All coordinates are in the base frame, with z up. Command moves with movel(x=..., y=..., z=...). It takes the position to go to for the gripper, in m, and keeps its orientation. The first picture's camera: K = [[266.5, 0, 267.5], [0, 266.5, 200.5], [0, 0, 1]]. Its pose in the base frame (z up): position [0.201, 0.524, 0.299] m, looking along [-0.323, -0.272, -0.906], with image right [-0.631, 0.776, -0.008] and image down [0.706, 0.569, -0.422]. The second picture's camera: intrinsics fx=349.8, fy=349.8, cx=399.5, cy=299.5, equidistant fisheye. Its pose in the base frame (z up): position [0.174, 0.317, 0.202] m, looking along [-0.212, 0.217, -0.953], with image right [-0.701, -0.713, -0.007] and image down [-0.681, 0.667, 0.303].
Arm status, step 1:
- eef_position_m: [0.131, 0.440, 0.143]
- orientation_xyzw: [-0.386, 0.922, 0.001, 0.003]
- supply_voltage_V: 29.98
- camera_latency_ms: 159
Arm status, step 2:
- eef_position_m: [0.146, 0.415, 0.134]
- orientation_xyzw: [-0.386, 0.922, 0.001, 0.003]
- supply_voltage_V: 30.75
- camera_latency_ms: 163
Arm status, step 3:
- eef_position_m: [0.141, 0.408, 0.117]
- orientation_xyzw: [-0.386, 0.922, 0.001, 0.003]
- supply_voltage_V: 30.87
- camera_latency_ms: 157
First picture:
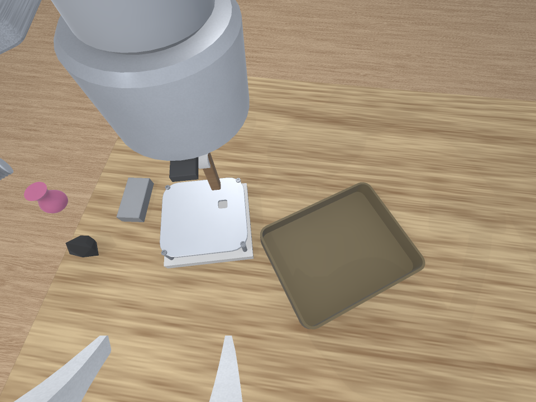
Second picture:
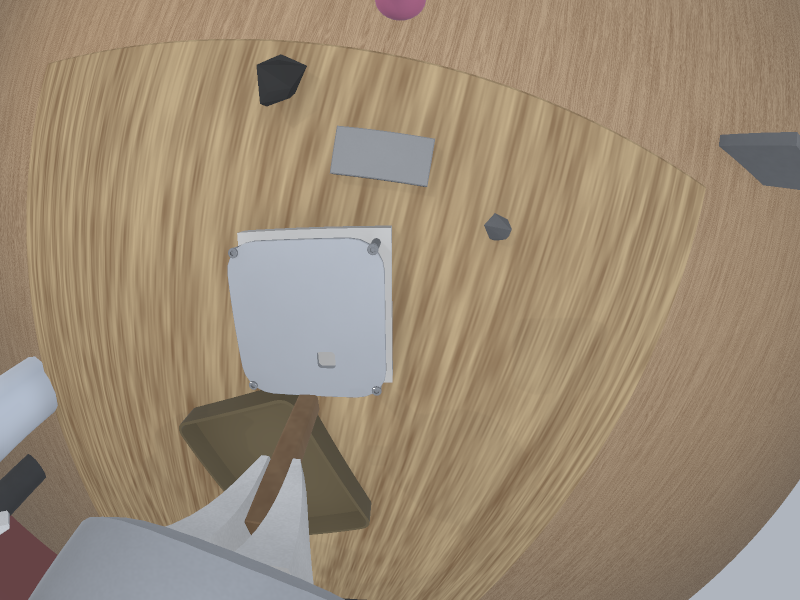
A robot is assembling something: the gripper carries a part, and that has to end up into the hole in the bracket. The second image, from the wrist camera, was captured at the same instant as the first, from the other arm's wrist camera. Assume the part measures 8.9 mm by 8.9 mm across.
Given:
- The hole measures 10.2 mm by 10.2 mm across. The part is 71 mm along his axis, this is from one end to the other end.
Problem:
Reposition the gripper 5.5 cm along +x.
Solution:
movel(x=0.196, y=0.408, z=0.117)

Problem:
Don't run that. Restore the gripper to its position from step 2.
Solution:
movel(x=0.146, y=0.415, z=0.134)

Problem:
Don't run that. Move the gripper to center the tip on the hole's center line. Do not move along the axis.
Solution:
movel(x=0.141, y=0.408, z=0.117)
